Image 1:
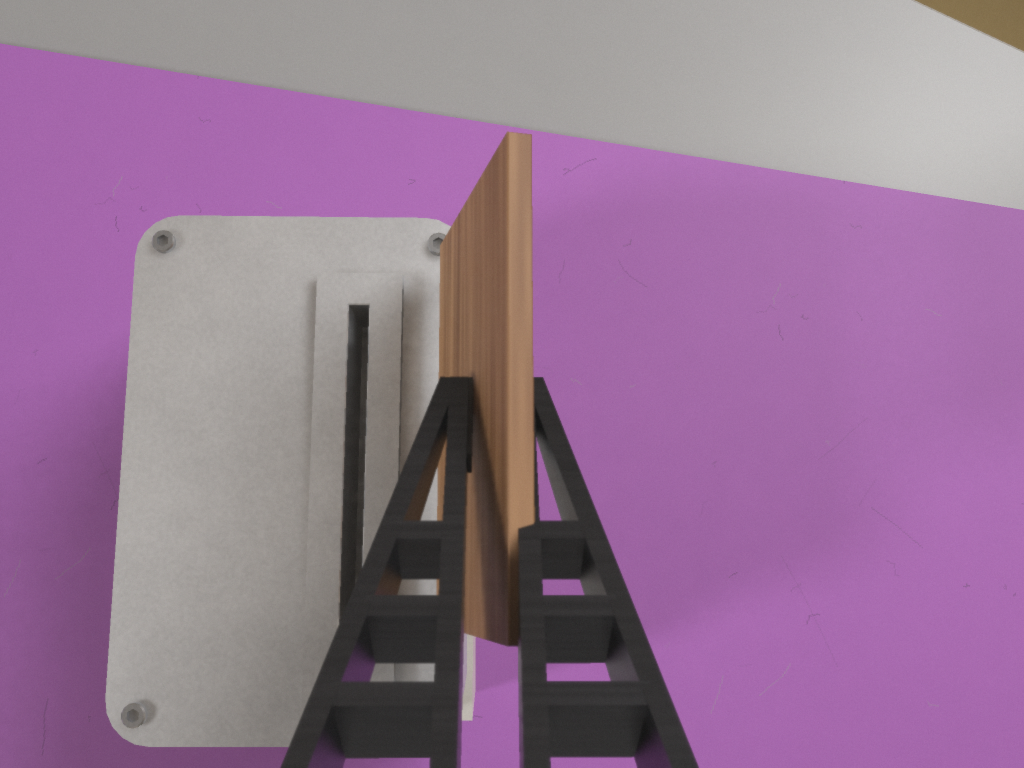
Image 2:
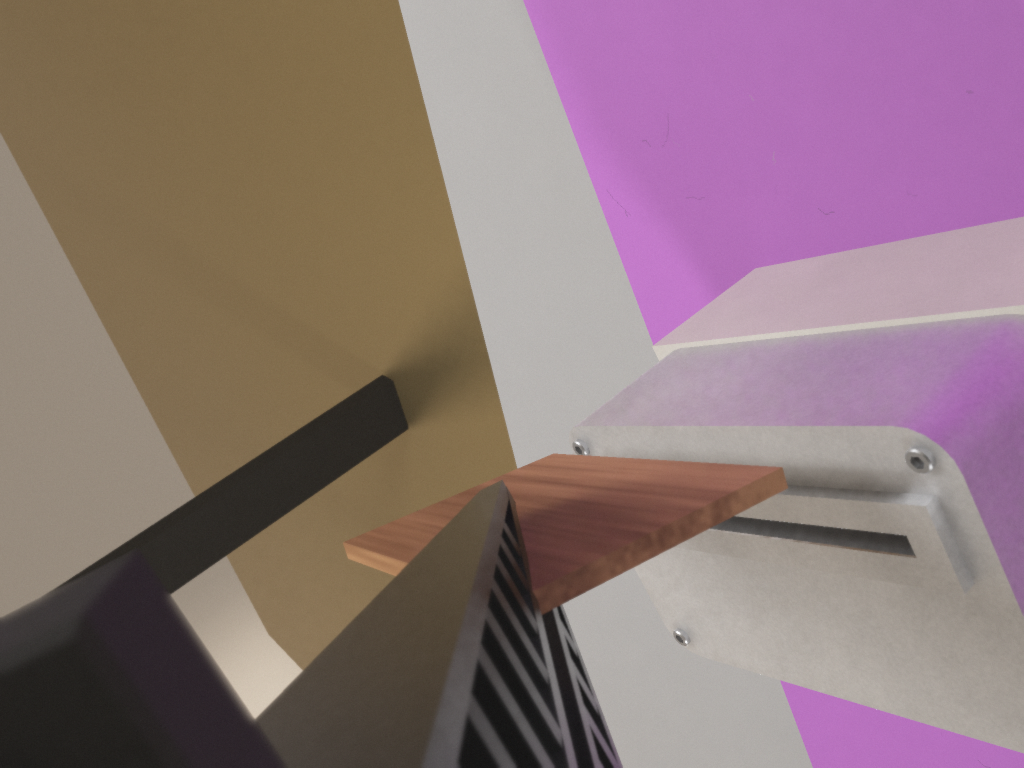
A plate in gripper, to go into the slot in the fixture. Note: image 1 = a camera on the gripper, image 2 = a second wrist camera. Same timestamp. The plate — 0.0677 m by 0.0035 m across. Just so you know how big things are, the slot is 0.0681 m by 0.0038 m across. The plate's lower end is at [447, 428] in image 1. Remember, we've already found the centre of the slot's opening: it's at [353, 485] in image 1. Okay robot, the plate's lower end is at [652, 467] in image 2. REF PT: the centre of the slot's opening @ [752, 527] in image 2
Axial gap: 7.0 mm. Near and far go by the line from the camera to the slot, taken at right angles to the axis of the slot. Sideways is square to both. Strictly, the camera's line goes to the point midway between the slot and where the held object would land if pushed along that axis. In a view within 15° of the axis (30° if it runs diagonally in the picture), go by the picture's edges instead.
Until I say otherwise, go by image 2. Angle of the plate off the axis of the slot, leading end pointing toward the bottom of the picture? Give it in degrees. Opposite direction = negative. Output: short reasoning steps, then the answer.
Leading end at [652, 467]
20 mm back along its center line: [565, 507]
If it were straight, that would be at [577, 531]
The difference has a component of 24.6 px toward the top of the picture
At about 5.74 px/mm, that's 24.6 / 5.74 = 4.3 mm
Its rear end leans asin(4.3 / 20) = 12° that way, so its leading end points toward the bottom of the picture
=> 12
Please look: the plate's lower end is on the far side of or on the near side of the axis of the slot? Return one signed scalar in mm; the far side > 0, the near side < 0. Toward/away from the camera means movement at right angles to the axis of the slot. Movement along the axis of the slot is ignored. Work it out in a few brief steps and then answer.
Leading end at [652, 467], slot at [752, 527]
Gap along the axis ≈ 7.0 mm
Pushed straight in, it lands at [677, 447]
Its miss has a component of 0.7 px to the far side
Scale that way ≈ 2.86 px/mm
Offset = 0.7 / 2.86 = 0.2 mm
=> 0.2
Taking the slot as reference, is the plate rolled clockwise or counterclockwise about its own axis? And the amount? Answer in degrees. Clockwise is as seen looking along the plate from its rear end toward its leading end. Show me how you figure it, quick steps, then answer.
Across its leading end, its midline runs from [650, 458] to [655, 476]
Matched to the slot, that would run from [650, 458] to [655, 476]
So it's rolled about 0°
=> 0°
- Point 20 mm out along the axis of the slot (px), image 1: [336, 478]
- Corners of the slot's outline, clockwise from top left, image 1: [348, 304], [369, 304], [358, 678], [337, 678]
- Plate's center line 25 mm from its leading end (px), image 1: [478, 406]
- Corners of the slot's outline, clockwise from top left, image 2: [634, 505], [905, 536], [914, 556], [641, 520]
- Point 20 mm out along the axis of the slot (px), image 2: [681, 594]
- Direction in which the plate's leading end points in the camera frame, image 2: [0.83, -0.31, 0.47]
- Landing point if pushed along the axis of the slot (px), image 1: [449, 433]
